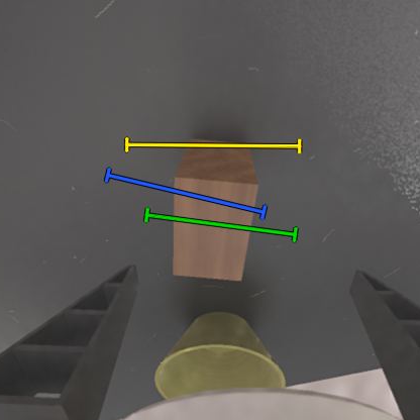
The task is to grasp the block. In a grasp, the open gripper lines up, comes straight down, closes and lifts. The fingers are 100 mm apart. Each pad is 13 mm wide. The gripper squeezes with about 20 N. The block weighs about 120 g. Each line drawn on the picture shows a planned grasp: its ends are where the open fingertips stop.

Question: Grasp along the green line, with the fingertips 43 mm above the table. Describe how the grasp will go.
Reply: It's held firmly, and lifts cleanly.
